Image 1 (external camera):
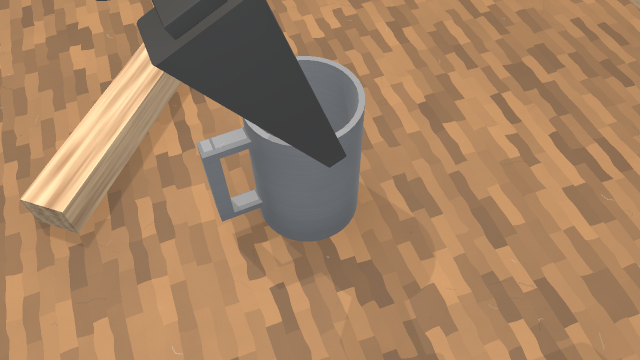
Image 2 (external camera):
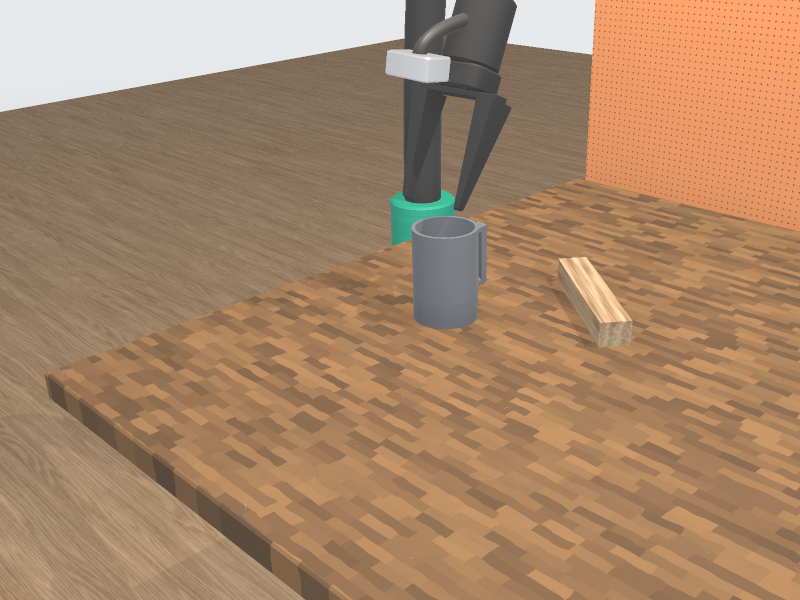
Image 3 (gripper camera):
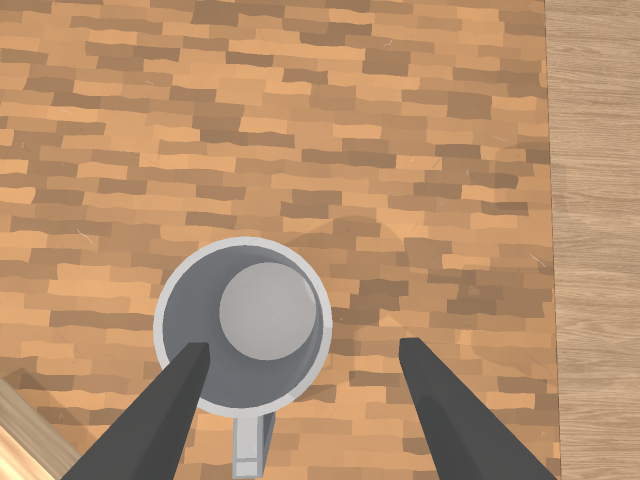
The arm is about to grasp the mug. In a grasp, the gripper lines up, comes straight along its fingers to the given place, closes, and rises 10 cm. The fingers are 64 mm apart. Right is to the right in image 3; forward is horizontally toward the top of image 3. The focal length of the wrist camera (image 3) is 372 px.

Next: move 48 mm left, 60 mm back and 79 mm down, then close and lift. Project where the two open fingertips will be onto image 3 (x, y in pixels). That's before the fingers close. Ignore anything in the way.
(149, 447) and (273, 443)

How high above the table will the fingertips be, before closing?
39 mm

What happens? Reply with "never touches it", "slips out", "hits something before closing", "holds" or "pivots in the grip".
never touches it
